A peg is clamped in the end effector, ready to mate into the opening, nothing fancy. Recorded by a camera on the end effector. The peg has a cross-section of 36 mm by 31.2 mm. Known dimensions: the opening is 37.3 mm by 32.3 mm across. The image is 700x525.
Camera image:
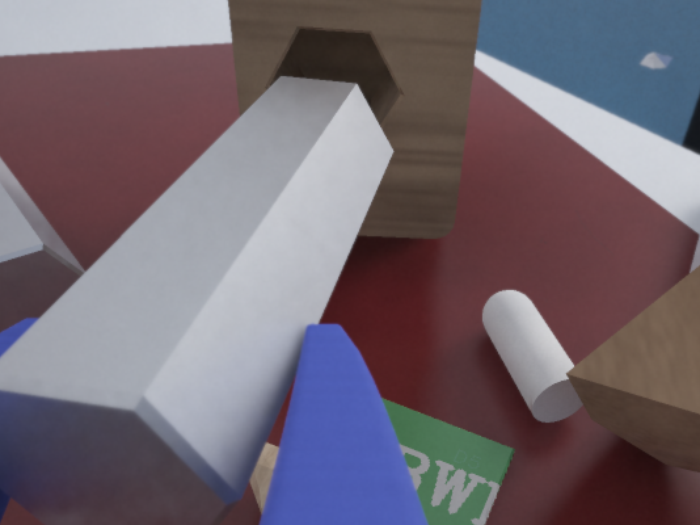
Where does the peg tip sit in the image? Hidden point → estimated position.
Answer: (322, 141)
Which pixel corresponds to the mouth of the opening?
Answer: (335, 91)
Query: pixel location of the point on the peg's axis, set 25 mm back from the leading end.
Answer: (291, 187)
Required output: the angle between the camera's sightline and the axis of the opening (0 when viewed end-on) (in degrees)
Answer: 22
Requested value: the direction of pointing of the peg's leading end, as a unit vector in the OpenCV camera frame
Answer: [0.15, -0.59, 0.79]
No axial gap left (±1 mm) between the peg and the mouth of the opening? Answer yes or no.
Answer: no
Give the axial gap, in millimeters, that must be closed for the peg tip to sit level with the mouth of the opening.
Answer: 31.1 mm
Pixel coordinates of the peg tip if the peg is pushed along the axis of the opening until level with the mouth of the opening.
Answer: (332, 93)
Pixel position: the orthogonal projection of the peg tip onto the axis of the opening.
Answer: (325, 138)
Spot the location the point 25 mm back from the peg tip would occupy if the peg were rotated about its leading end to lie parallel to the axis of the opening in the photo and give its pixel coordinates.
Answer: (311, 191)
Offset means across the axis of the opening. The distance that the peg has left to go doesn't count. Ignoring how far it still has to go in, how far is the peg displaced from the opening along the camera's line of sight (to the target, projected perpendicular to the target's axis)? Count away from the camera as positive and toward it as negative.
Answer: +0.9 mm
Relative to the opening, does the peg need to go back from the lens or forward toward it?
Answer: Forward toward the lens, 0.9 mm.
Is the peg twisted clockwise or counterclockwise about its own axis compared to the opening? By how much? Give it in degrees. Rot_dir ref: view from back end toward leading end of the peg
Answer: 1° counterclockwise
